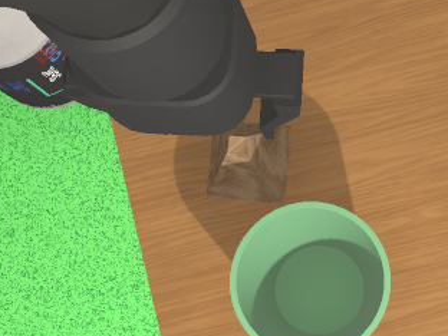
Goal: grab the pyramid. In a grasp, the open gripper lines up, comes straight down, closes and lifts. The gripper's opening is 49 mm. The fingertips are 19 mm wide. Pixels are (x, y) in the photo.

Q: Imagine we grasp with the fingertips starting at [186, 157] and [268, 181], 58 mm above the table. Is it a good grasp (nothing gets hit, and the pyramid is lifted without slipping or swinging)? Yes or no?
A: No
